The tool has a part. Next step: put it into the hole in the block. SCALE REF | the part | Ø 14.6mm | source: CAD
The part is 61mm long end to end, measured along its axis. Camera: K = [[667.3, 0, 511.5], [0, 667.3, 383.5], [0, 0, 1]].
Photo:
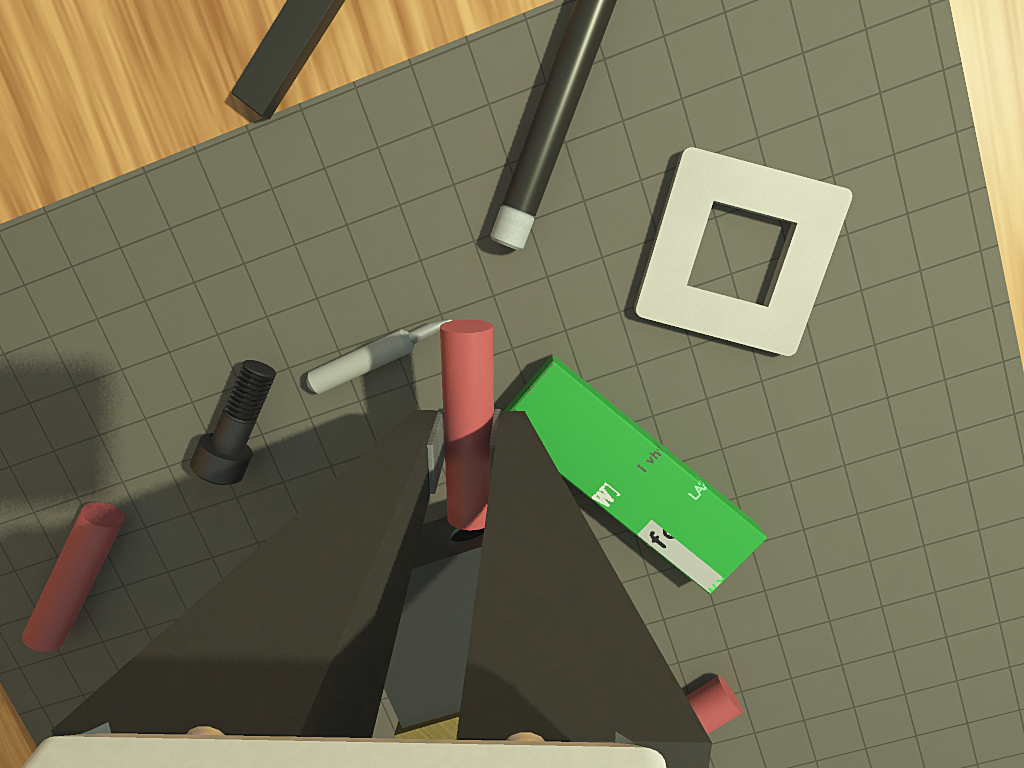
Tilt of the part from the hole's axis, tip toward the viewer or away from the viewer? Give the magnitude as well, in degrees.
13° away
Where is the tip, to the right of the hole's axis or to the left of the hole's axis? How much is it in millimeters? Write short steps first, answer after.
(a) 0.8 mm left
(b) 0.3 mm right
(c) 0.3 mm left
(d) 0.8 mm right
Tip at x=471, y=517, hole at x=473, y=528
Gap along the axis ≈ 3.9 mm
Pushed straight in, it lands at x=475, y=528
Its miss has a component of 2.5 px to the right
Scale that way ≈ 3.27 px/mm
Offset = 2.5 / 3.27 = 0.8 mm
Final answer: d
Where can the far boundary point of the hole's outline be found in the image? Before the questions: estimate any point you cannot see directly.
x=470, y=520
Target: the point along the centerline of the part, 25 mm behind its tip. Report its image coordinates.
x=469, y=443
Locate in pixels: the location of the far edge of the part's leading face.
x=468, y=505
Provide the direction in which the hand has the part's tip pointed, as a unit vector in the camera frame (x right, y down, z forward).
[0.00, 0.94, 0.34]
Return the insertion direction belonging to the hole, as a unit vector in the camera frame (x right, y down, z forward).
[0.35, 0.92, 0.19]
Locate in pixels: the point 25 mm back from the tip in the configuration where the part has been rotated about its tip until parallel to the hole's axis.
x=441, y=443
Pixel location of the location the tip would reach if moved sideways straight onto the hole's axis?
x=468, y=517
